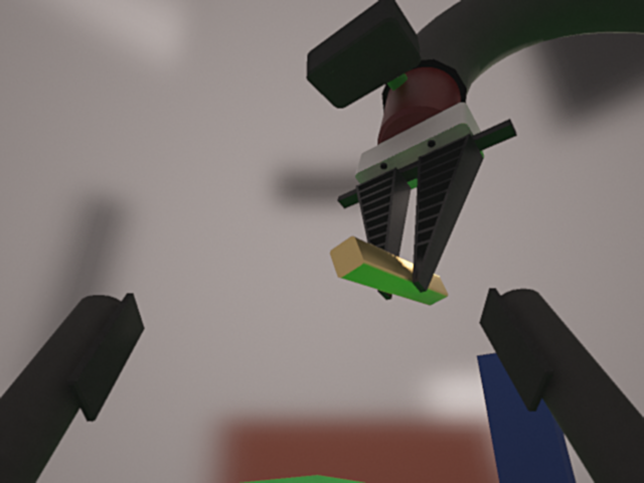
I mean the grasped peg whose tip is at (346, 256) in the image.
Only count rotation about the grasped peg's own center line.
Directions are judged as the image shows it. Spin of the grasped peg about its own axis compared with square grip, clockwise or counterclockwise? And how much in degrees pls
16° counterclockwise
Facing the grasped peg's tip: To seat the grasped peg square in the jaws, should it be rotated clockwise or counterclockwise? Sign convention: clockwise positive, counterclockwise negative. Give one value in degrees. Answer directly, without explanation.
16
